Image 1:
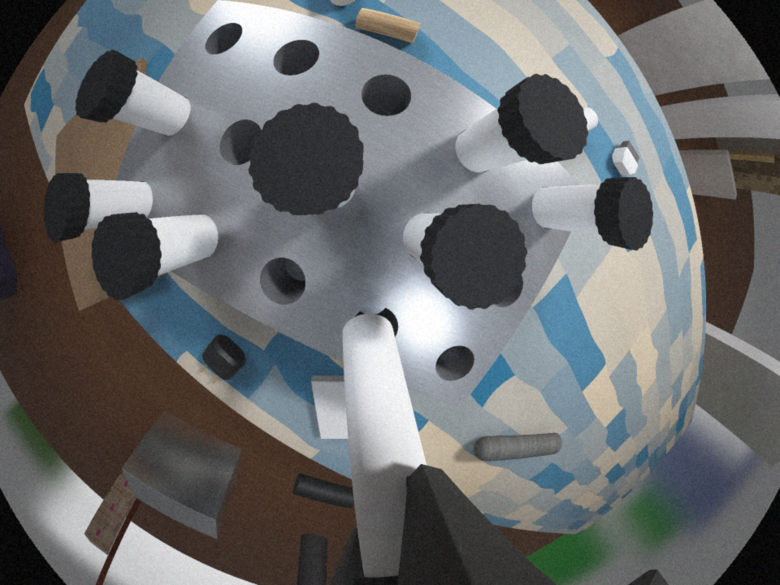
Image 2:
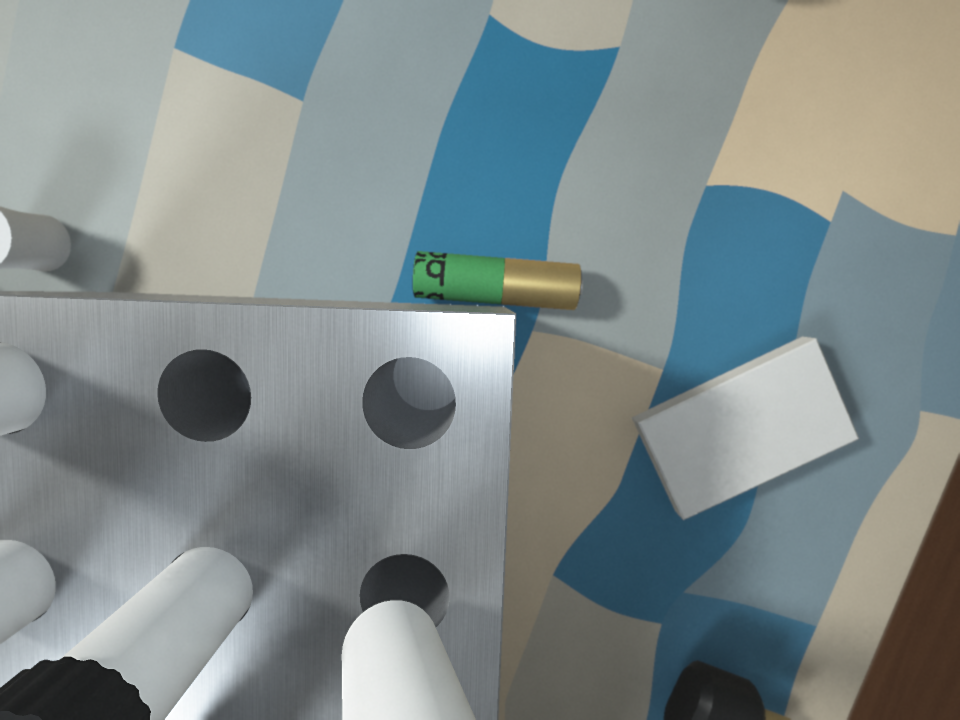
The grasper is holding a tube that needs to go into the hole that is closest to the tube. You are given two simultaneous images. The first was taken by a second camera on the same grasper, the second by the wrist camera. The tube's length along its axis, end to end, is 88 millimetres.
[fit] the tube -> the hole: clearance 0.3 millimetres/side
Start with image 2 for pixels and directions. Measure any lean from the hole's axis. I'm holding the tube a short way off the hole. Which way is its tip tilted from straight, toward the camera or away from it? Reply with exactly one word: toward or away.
away
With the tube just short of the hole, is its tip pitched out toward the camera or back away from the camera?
Back away from the camera
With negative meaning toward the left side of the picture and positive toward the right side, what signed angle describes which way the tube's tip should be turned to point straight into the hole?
+11.2°
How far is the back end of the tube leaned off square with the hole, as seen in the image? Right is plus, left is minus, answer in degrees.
11.2°
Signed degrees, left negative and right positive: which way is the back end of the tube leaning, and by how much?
+11.2°
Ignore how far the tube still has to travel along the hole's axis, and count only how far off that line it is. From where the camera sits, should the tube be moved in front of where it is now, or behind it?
in front
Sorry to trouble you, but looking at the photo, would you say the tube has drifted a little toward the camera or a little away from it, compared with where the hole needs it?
away
